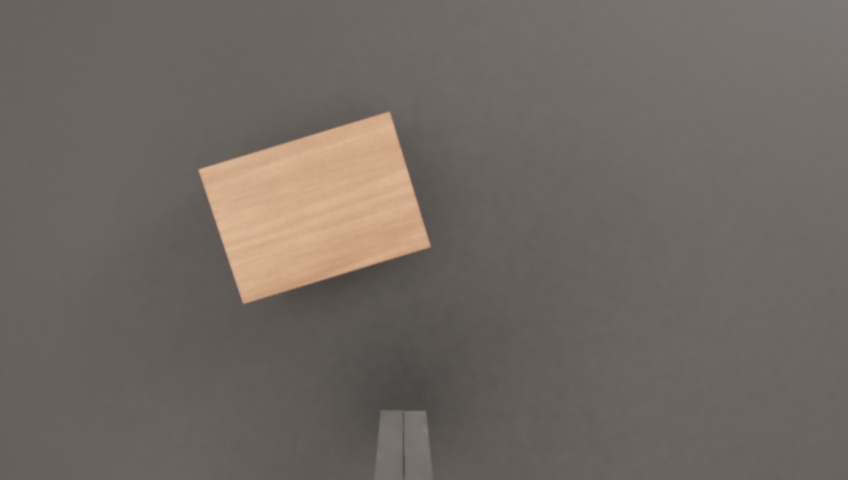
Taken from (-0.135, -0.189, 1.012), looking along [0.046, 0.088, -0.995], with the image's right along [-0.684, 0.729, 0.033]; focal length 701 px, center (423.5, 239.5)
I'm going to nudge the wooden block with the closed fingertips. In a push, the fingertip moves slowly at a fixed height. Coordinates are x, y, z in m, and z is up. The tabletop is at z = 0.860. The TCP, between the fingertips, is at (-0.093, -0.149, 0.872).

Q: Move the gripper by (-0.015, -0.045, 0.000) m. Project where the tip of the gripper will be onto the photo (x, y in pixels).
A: (291, 253)

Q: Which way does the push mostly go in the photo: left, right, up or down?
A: up

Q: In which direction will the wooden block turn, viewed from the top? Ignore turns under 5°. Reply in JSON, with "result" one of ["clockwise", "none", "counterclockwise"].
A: {"result": "clockwise"}

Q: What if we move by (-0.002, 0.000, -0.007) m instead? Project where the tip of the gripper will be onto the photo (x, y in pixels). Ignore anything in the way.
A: (407, 435)

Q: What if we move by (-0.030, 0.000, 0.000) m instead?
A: (502, 348)

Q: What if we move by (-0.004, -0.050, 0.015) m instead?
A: (211, 289)
